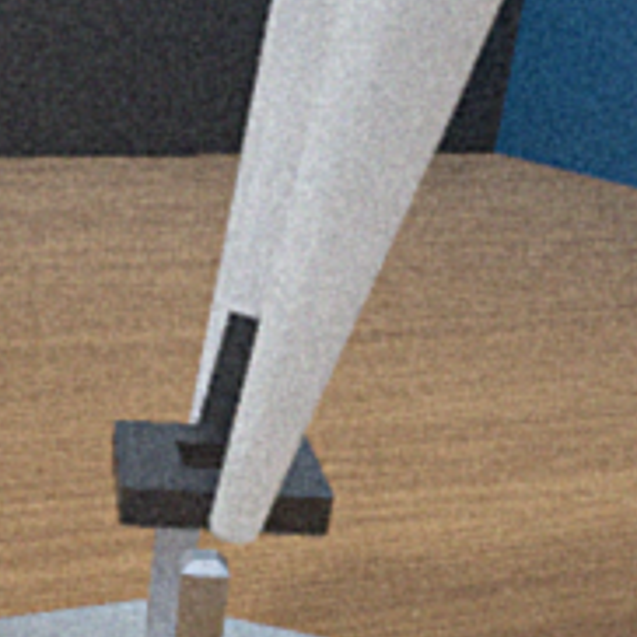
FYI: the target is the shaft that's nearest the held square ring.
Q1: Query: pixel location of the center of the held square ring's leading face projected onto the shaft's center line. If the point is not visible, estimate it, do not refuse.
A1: (212,490)

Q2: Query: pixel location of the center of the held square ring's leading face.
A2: (213,494)

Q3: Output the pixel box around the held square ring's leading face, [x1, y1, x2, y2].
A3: [110, 455, 329, 538]

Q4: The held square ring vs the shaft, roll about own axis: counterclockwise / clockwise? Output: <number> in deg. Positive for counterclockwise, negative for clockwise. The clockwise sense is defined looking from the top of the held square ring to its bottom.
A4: 0

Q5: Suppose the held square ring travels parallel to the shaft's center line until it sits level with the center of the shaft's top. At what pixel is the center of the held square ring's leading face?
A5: (206,558)

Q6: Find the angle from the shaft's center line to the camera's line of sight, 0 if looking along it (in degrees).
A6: 67 deg

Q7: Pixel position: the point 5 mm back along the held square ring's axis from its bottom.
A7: (217,461)

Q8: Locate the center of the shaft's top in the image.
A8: (204,554)

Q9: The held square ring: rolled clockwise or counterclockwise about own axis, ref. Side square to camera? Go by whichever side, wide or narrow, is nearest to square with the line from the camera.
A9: Counterclockwise

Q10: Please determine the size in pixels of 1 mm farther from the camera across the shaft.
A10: 2.6

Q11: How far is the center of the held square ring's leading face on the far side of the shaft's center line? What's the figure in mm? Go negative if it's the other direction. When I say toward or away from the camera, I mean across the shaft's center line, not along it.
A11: -1.4
